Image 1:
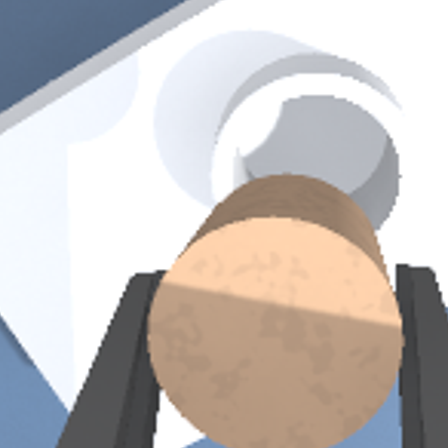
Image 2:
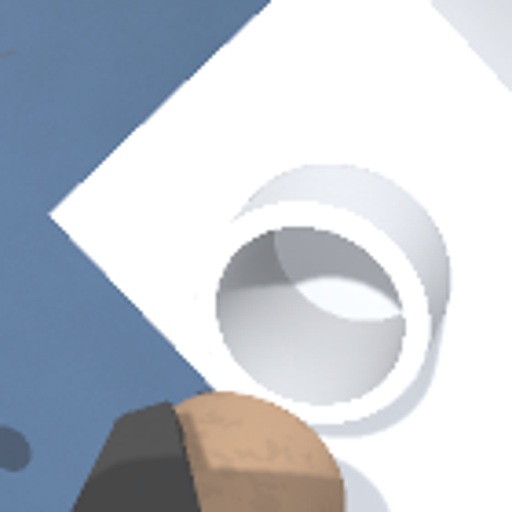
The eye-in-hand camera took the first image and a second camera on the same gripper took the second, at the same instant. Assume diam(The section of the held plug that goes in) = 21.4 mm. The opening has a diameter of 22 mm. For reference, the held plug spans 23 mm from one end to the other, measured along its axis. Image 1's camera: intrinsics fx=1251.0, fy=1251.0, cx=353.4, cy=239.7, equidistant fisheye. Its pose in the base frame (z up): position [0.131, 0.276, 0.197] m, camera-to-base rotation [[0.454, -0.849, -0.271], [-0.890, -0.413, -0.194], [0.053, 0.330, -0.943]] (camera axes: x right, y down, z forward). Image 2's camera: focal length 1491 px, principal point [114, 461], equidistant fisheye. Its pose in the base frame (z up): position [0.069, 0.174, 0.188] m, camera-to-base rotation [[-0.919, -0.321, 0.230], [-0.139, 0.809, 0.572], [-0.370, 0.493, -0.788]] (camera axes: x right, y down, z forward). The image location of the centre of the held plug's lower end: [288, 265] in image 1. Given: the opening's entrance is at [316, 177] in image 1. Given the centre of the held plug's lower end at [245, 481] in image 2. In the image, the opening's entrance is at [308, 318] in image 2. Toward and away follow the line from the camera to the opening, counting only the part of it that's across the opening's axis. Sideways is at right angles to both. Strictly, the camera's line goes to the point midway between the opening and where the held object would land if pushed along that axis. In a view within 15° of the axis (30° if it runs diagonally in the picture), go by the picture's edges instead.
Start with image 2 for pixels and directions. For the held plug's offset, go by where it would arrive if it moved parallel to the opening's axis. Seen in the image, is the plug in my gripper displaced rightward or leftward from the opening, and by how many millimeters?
Rightward, 3.2 mm

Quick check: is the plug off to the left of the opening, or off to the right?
It's off to the right.

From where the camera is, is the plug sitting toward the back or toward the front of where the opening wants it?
back

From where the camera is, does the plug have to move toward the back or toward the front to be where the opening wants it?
front

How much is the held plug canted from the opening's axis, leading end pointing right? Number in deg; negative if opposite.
1
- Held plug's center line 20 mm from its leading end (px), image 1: [277, 328]
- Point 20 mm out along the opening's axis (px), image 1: [320, 226]
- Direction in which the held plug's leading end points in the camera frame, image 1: [0.00, -0.27, 0.96]
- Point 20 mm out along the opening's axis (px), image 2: [256, 401]
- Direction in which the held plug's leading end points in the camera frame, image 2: [0.41, -0.54, 0.73]
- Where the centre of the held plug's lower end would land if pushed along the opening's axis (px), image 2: [325, 347]
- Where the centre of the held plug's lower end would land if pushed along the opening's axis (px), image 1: [287, 184]

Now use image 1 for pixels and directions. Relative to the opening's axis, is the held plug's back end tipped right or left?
Left

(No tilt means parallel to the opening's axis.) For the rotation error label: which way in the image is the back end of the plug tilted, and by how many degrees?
Left, 3°

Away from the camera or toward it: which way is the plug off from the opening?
away

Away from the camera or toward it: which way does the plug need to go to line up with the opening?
toward
